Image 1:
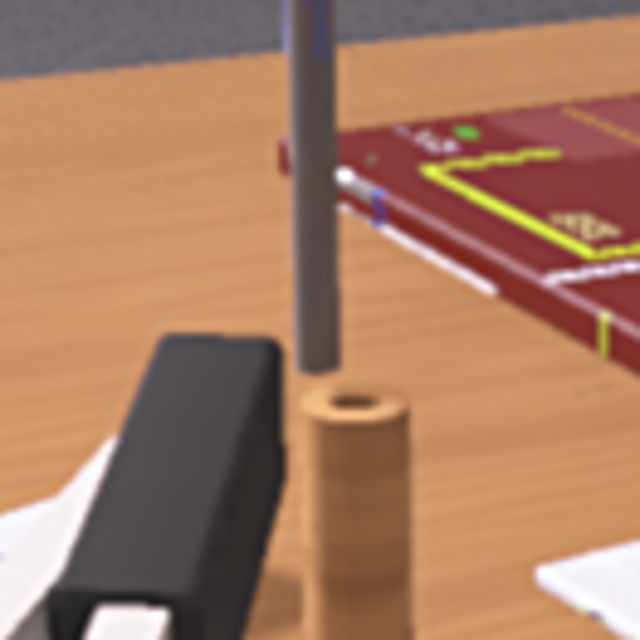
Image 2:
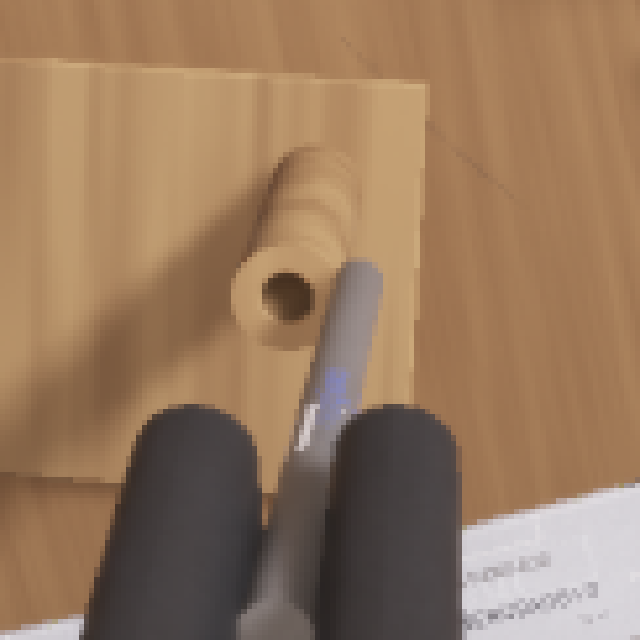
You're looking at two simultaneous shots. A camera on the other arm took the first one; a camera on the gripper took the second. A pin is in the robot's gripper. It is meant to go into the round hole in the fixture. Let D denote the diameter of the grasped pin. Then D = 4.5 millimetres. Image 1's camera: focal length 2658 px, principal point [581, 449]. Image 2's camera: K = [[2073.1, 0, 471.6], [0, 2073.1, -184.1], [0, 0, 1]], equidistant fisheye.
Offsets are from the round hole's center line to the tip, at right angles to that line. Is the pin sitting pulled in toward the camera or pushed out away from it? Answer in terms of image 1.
Pushed out away from the camera, 6.1 mm.
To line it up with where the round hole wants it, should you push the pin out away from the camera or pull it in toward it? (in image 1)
Pull in
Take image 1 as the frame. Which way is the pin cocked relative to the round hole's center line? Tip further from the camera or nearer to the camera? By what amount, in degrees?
further, 1.3 degrees
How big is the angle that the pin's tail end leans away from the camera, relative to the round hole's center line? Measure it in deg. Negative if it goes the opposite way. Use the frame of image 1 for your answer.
-1.3
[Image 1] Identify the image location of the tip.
[318, 367]
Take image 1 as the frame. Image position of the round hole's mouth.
[355, 401]
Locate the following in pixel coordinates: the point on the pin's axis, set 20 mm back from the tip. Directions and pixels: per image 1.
[314, 161]
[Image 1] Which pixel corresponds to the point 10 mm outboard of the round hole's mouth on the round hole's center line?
[353, 297]
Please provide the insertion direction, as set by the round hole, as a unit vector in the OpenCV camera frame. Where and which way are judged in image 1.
[-0.01, 0.93, 0.36]
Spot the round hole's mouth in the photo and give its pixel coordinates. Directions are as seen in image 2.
[286, 298]
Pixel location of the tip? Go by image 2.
[359, 282]
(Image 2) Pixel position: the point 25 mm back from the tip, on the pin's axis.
[337, 373]
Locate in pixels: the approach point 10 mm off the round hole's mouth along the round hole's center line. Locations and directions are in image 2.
[277, 332]
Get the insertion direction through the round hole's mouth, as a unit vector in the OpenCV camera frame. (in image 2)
[-0.01, -0.07, 1.00]
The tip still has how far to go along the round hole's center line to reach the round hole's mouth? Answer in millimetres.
1.3 mm
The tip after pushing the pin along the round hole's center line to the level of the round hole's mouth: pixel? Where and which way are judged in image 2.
[359, 278]
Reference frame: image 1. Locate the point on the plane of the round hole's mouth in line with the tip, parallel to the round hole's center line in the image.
[318, 380]
